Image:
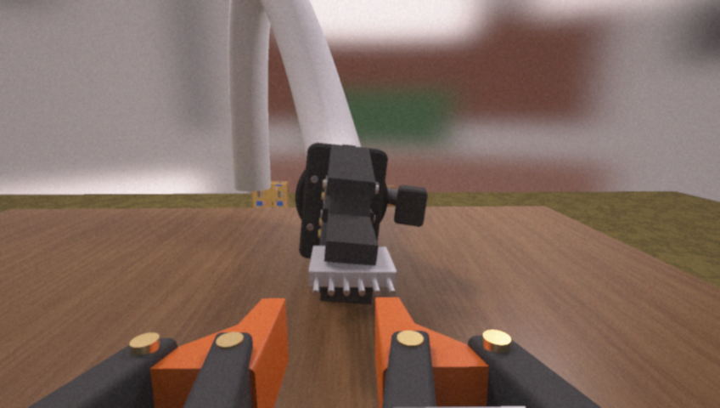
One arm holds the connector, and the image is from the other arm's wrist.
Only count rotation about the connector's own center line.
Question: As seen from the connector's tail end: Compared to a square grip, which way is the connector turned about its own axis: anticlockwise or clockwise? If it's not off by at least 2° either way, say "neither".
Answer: clockwise
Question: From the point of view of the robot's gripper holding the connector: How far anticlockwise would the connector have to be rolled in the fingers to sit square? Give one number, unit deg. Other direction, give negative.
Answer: +4
